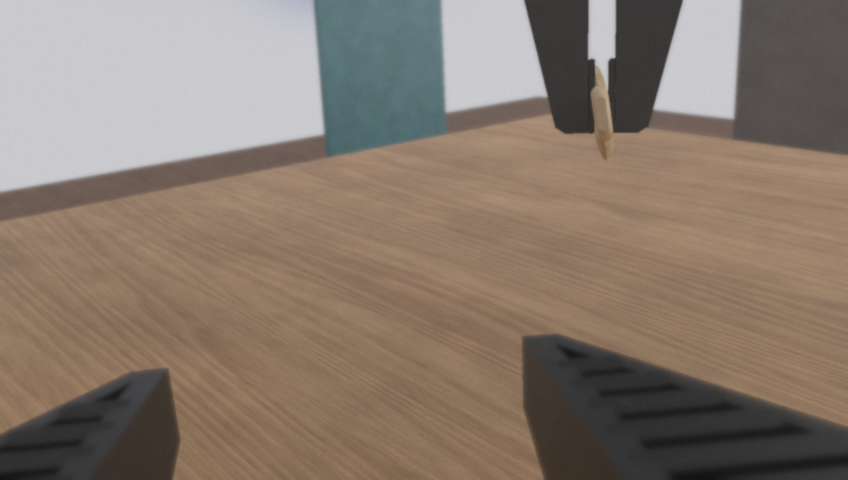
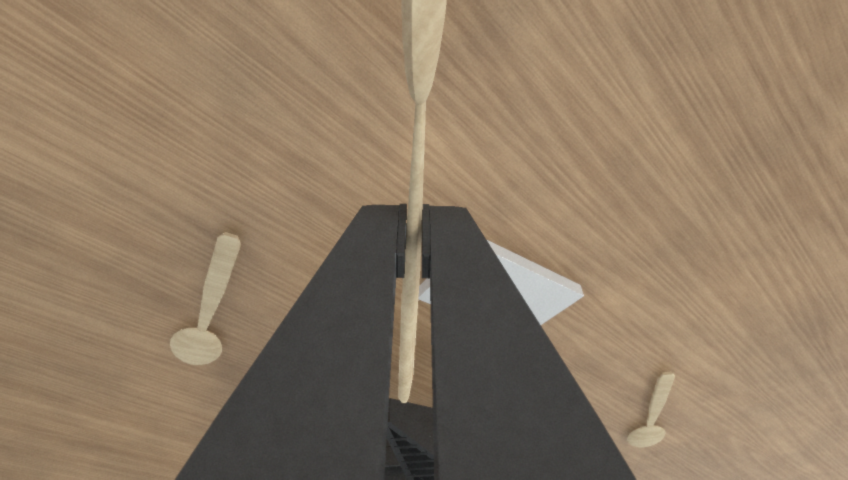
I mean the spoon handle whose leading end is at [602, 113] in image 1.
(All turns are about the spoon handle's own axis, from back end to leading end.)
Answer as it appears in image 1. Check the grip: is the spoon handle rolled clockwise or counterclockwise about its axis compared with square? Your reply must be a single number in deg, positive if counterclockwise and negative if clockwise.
8

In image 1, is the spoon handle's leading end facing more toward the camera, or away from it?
toward

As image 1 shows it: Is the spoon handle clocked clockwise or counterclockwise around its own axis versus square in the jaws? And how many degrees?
8 degrees counterclockwise

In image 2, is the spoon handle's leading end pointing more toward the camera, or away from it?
away
